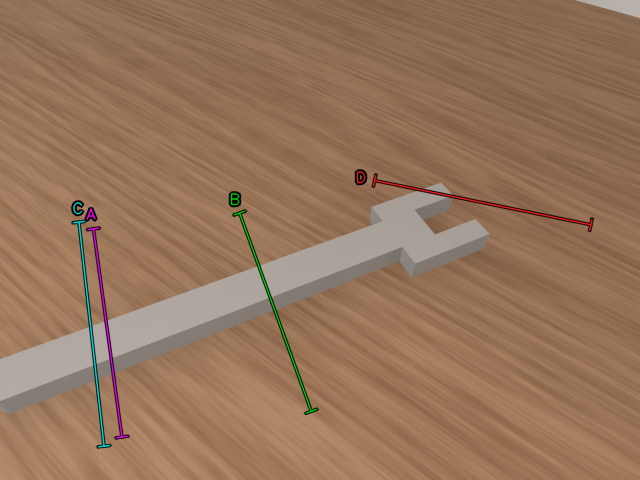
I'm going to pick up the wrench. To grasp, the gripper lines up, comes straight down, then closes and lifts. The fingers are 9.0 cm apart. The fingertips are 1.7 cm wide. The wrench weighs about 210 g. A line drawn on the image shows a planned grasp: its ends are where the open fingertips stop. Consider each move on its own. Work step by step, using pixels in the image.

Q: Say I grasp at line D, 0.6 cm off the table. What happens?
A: Open fingertips: [374, 180] and [590, 224]
Way in: clear.
The fingers overlap it by 0.2 cm from their tips.
They only catch its edge, so the first finger pushes it aside.
Answer: A finger catches its edge, and pushes it aside.

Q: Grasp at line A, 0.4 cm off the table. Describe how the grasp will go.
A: Open fingertips: [93, 228] and [121, 437]
Way in: clear.
The fingers overlap it by 0.5 cm from their tips.
Width at the pads: 1.4 cm
Once gripped, the pads press on it head-on.
Weight: about 210 g
Center of mass: [282, 282], 6.3 cm horizontally from the middle of where it's gripped
The pads can hold that.
Answer: It's held firmly, and lifts cleanly.

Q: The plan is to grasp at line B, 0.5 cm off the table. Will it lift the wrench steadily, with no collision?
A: Open fingertips: [239, 213] and [311, 411]
Way in: clear.
The fingers overlap it by 0.4 cm from their tips.
Width at the pads: 1.6 cm
Once gripped, the pads press on it head-on.
Weight: about 210 g
Center of mass: [282, 282], 0.6 cm horizontally from the middle of where it's gripped
The pads can hold that.
Answer: Yes
